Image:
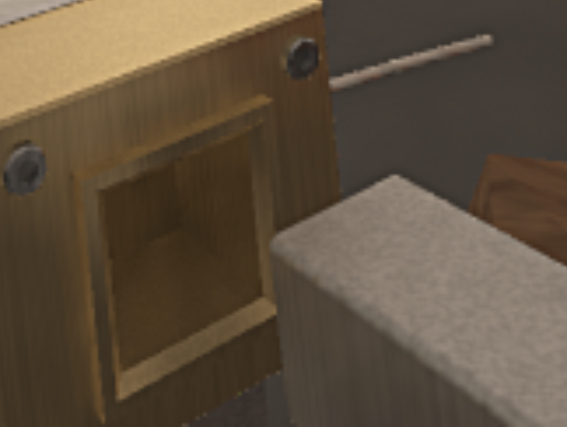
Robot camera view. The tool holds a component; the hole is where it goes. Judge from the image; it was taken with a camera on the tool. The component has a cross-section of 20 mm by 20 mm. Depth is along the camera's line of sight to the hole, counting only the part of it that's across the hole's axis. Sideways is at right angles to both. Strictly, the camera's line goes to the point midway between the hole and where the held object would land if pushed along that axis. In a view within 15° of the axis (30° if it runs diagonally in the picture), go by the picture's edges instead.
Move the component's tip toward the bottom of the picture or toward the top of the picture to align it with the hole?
Down
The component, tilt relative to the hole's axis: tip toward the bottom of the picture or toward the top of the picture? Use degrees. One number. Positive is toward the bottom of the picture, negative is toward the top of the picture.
1
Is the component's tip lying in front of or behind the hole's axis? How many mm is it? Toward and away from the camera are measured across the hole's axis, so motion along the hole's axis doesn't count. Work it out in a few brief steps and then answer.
Tip at [348, 294], hole at [193, 254]
Gap along the axis ≈ 15.0 mm
Pushed straight in, it lands at [265, 229]
Its miss has a component of 50.6 px away from the viewer
Scale that way ≈ 6.4 px/mm
Offset = 50.6 / 6.4 = 7.9 mm
Answer: Behind, 7.9 mm
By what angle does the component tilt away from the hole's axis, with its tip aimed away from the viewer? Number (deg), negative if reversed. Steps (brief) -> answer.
Tip at [348, 294]
20 mm back along its center line: [493, 397]
If it were straight, that would be at [493, 405]
The difference has a component of 3.8 px toward the viewer
At about 7.16 px/mm, that's 3.8 / 7.16 = 0.5 mm
Its rear end leans asin(0.5 / 20) = 1° that way, so its tip points away from the viewer
Answer: 1
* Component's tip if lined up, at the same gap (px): [273, 323]
